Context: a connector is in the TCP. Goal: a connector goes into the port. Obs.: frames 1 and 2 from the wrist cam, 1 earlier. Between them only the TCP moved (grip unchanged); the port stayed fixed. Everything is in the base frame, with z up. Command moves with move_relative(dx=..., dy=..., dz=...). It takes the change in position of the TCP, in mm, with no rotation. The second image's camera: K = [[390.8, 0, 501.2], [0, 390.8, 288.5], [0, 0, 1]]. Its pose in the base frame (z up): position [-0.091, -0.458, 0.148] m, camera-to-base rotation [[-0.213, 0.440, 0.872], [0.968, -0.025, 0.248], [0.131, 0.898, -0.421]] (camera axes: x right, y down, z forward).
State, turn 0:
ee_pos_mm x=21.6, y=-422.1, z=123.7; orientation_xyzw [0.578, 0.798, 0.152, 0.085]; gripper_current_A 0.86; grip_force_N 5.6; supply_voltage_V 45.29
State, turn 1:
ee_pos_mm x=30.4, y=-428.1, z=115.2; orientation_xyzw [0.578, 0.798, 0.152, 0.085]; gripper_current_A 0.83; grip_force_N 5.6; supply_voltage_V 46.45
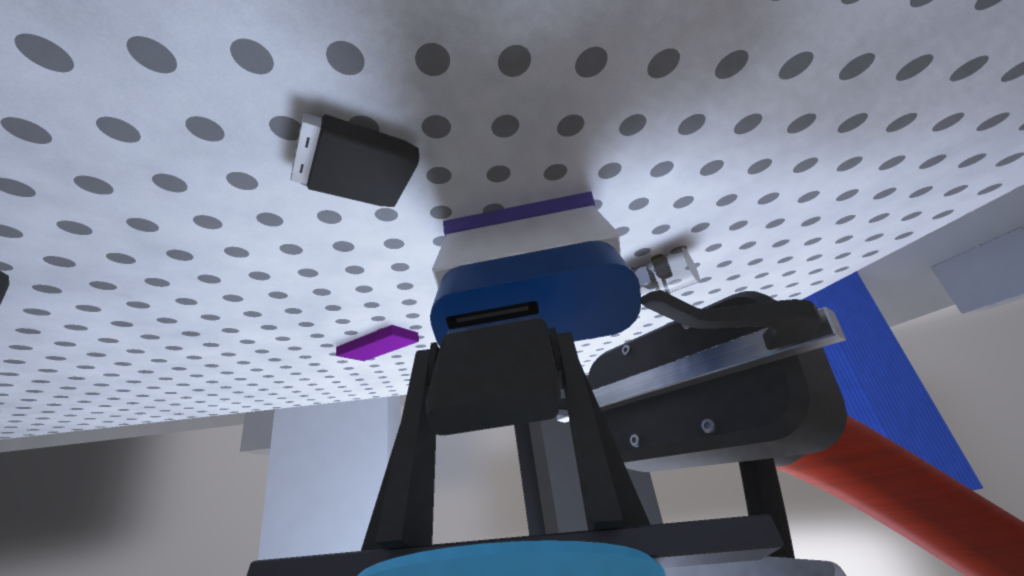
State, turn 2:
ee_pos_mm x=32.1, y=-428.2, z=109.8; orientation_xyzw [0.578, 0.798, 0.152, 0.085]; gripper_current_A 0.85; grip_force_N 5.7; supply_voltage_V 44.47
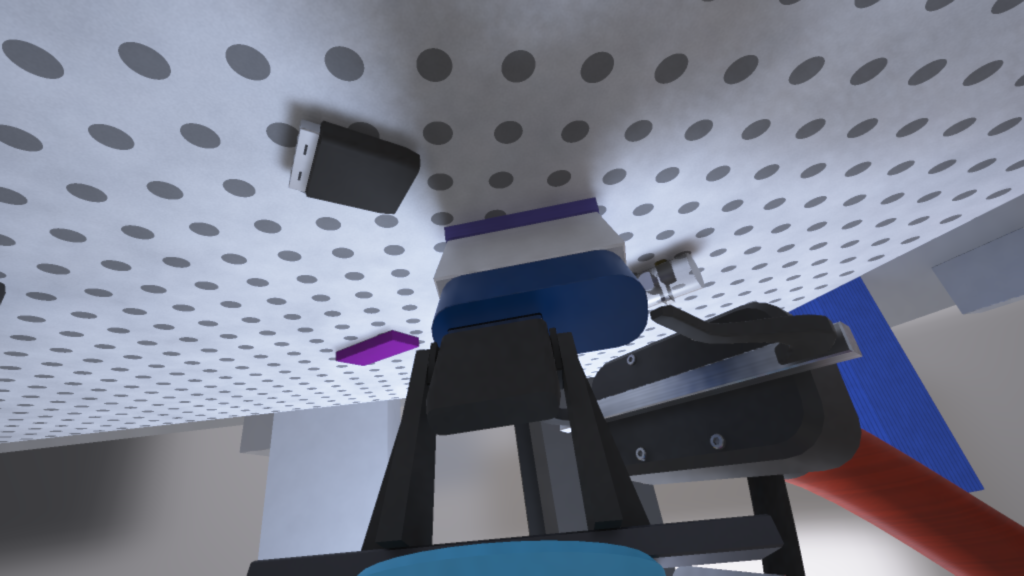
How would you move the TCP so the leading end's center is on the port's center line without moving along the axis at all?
move_relative(dx=0.1, dy=0.0, dz=0.1)

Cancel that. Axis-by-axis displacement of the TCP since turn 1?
x=1.7, y=-0.1, z=-5.4
